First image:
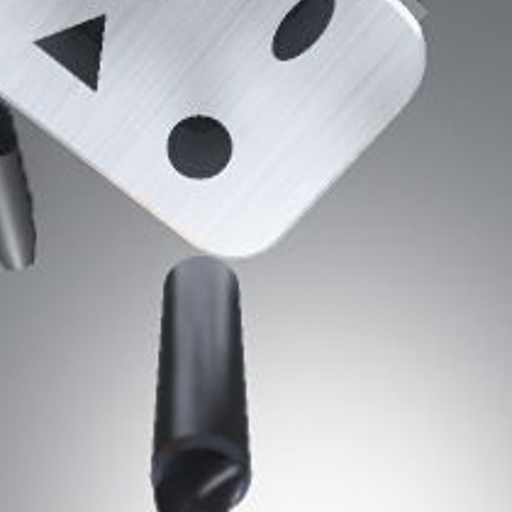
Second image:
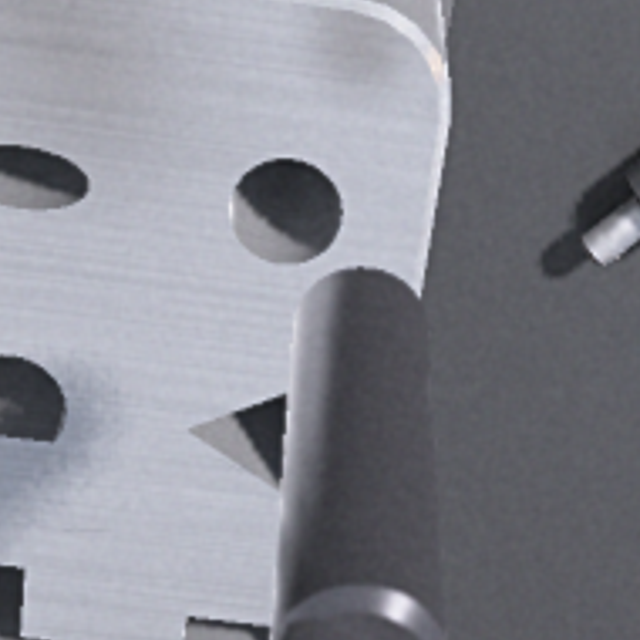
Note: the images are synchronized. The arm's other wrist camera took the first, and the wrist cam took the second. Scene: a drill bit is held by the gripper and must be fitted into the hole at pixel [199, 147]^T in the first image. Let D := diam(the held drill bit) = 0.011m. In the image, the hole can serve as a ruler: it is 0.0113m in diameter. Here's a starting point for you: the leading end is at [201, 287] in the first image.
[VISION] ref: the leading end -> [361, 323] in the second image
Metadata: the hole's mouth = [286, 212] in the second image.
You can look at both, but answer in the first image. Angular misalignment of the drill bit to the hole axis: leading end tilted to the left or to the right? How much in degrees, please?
0 degrees
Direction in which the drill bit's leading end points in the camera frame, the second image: [0.00, -0.49, 0.87]

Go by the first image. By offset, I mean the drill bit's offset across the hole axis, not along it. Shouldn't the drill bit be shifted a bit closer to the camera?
Yes

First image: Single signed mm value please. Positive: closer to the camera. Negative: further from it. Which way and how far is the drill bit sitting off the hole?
-9.1
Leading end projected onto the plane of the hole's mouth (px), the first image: [201, 198]
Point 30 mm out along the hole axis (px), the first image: [199, 210]
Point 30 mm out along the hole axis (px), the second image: [274, 341]
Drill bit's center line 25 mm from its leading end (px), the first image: [201, 369]
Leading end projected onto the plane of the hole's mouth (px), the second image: [362, 163]
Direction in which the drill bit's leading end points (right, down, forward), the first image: [0.00, -0.49, 0.87]
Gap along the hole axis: 37.4 mm

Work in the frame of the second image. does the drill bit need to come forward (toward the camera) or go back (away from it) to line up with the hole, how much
back, 5.5 mm

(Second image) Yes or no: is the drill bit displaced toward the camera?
Yes
